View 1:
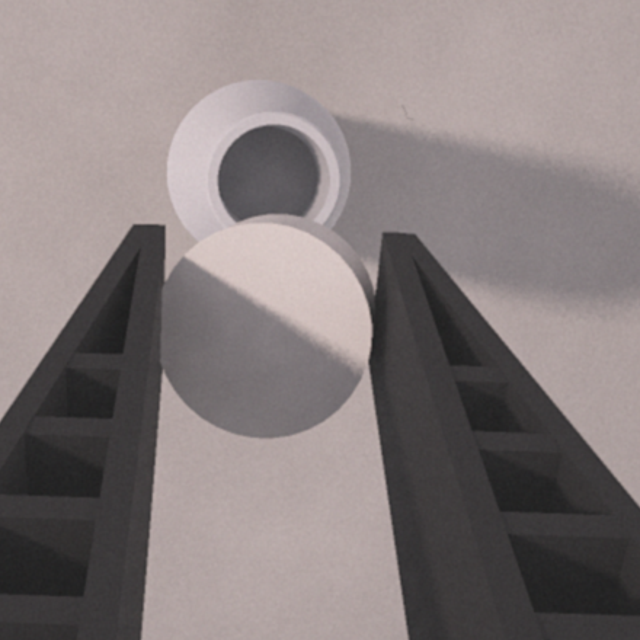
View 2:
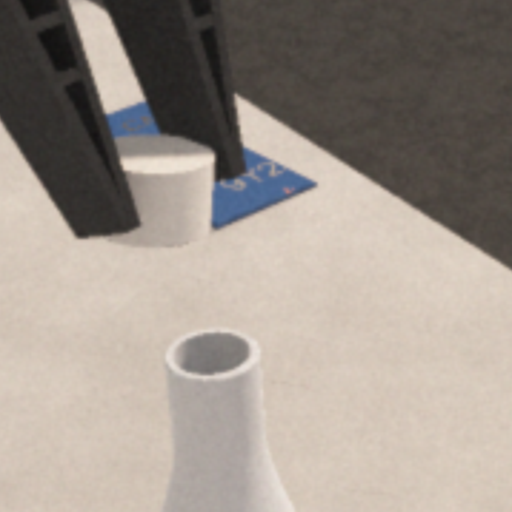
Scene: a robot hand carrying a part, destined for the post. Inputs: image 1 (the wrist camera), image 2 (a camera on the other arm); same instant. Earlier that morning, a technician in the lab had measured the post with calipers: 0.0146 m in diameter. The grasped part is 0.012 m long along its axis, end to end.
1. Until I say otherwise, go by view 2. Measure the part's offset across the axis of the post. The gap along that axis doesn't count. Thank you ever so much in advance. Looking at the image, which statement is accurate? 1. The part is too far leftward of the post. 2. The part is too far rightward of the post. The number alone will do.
1
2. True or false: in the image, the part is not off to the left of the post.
False
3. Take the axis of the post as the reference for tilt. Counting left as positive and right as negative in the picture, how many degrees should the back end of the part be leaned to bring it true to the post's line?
7.0°
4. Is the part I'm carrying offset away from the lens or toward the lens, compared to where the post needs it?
It's offset away from the lens.
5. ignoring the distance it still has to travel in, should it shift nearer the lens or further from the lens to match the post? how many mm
nearer the lens, 9 mm
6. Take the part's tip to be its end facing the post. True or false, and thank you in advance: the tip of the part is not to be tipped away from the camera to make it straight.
False
